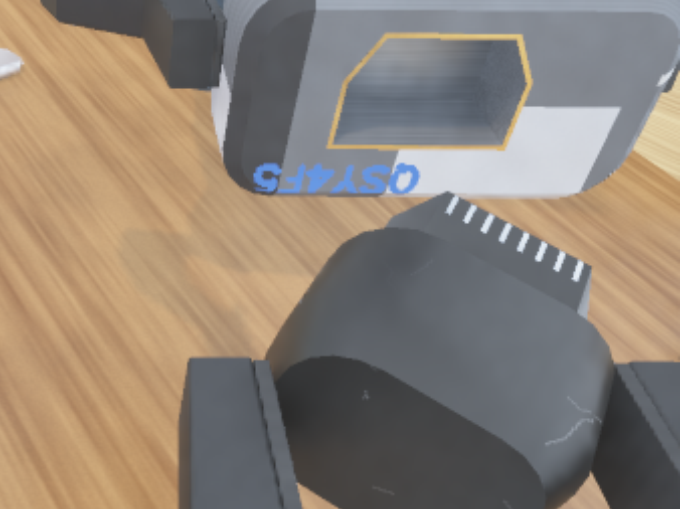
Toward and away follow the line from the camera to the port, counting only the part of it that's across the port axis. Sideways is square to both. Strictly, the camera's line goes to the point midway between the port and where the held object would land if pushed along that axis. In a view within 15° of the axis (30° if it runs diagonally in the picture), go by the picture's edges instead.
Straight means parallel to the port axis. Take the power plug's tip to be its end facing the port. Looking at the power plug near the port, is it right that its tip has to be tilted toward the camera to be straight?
Yes
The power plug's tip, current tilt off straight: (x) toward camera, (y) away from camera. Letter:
y
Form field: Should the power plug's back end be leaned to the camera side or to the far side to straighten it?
The back end should be leaned 23° to the far side.
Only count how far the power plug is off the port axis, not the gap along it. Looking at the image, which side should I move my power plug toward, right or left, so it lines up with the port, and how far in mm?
Right, 5 mm
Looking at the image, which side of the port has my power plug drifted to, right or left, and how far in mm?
Left, 5 mm
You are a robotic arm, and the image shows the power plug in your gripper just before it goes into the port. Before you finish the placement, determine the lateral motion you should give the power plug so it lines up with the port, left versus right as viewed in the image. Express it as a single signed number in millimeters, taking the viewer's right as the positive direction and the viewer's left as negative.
+5 mm
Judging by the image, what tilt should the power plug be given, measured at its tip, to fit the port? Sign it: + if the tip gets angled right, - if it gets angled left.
-23°
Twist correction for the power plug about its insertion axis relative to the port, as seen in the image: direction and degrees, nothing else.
counterclockwise 13°
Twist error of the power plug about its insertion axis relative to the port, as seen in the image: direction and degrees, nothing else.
clockwise 13°
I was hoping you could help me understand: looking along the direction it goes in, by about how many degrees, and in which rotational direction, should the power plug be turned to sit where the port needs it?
13° counterclockwise
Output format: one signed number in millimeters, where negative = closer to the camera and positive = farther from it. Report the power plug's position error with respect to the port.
1
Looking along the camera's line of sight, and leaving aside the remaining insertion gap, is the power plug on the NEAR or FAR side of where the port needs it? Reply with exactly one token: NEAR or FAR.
FAR
